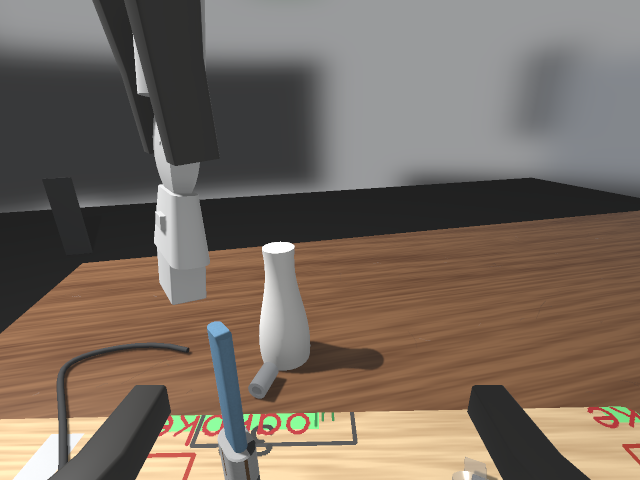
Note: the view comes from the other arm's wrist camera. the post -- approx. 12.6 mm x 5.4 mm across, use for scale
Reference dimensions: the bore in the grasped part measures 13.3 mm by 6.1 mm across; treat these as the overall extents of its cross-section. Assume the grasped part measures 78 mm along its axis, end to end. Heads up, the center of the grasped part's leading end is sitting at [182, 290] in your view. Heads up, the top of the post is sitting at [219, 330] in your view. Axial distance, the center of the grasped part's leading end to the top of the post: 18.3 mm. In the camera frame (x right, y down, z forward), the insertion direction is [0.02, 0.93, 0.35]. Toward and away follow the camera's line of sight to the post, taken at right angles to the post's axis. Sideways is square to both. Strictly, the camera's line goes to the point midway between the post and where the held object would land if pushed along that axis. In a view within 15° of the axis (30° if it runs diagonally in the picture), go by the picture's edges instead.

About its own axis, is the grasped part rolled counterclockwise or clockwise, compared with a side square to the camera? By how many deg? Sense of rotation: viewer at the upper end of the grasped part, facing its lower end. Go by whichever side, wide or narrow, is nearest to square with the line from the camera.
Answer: 13° counterclockwise
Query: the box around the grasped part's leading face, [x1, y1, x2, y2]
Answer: [159, 277, 207, 305]
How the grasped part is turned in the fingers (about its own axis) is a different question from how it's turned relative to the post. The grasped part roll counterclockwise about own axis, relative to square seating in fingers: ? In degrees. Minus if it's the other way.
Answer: 0
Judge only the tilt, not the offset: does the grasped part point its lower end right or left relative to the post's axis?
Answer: Left
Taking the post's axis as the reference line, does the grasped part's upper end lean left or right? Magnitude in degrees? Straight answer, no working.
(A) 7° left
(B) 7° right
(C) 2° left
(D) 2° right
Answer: B
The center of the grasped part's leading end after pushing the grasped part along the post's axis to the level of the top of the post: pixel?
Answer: [191, 339]
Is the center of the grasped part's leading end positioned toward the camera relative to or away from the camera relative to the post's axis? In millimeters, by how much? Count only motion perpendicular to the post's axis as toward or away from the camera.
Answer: 1.7 mm toward
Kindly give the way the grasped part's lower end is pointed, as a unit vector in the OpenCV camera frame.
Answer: [-0.09, 0.94, 0.32]
